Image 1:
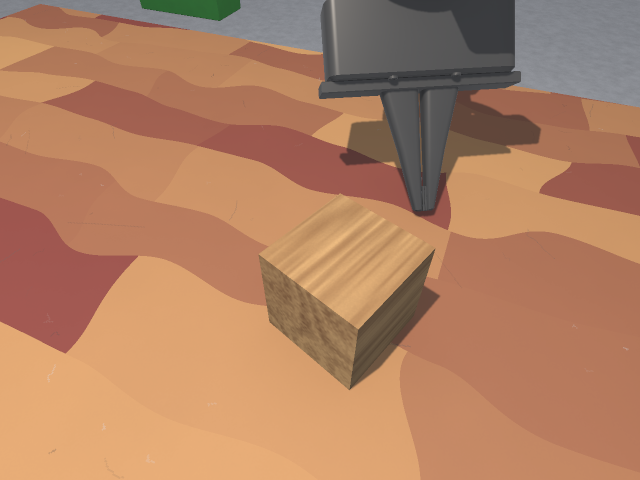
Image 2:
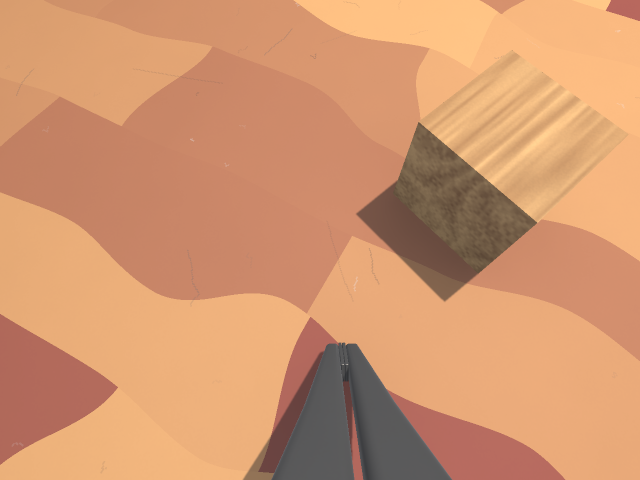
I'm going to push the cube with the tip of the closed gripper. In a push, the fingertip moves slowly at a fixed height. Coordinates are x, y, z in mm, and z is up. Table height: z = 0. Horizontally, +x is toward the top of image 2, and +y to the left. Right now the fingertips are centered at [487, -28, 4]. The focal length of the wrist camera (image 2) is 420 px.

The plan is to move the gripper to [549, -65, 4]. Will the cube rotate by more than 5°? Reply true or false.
true

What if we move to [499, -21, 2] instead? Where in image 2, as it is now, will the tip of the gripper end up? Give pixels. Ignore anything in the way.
[323, 316]

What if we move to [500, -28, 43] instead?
[349, 282]

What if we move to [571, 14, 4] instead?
[241, 148]

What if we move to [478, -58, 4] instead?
[429, 375]
